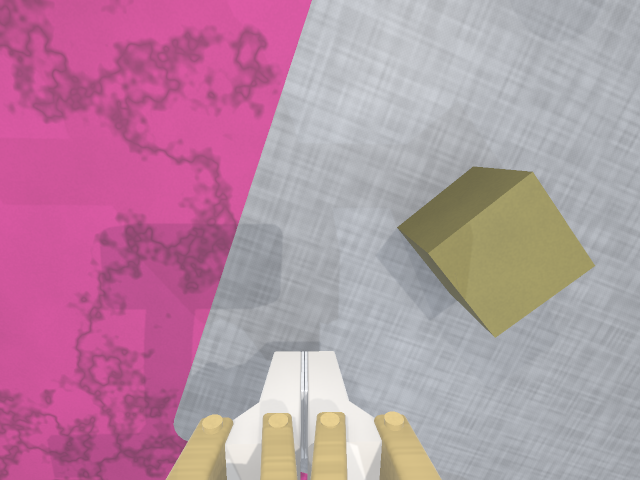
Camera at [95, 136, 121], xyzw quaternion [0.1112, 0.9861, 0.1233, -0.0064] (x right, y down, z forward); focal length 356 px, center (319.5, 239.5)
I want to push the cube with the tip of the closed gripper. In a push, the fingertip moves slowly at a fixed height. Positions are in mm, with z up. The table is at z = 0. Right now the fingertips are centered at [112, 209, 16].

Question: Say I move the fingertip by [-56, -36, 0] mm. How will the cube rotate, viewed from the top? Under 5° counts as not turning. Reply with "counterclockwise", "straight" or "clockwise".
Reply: clockwise

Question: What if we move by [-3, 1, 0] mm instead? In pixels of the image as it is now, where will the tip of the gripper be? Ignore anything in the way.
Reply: [315, 382]

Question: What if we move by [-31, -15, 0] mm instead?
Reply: [387, 321]

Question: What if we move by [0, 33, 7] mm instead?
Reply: [326, 476]

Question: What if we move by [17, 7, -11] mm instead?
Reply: [264, 389]
